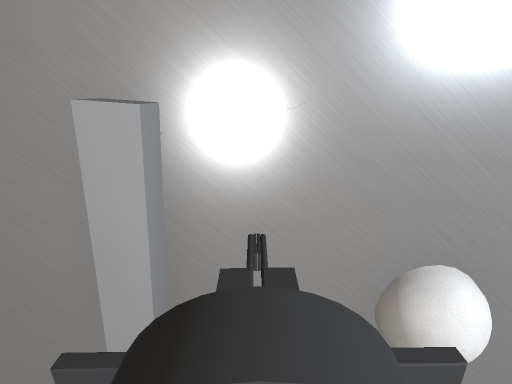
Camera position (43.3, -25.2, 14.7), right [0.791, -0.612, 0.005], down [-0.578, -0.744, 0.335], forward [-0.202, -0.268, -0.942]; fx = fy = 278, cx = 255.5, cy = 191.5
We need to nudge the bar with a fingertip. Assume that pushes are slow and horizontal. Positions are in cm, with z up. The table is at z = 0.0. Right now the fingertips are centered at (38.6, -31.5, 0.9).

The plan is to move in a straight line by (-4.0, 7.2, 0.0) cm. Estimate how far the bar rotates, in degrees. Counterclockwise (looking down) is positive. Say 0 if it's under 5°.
22

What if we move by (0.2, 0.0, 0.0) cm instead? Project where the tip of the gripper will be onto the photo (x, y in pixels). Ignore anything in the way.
(260, 238)

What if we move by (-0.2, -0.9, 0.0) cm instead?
(263, 253)

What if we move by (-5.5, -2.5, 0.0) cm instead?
(211, 316)
